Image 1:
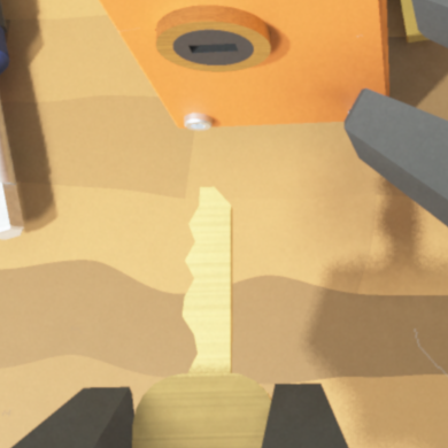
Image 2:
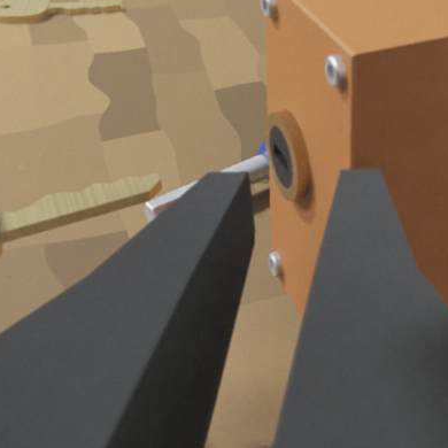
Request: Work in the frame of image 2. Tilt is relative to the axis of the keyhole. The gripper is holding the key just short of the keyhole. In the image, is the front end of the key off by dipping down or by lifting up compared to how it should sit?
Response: up
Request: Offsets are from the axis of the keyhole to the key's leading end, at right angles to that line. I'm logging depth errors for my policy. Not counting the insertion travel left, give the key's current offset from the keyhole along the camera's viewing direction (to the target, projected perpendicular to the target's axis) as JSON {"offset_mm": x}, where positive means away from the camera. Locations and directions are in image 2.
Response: {"offset_mm": -0.6}
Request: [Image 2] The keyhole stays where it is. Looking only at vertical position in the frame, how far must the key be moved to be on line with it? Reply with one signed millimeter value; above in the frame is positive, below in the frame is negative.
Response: -1.1 mm
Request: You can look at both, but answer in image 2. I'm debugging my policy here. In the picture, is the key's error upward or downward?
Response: Upward
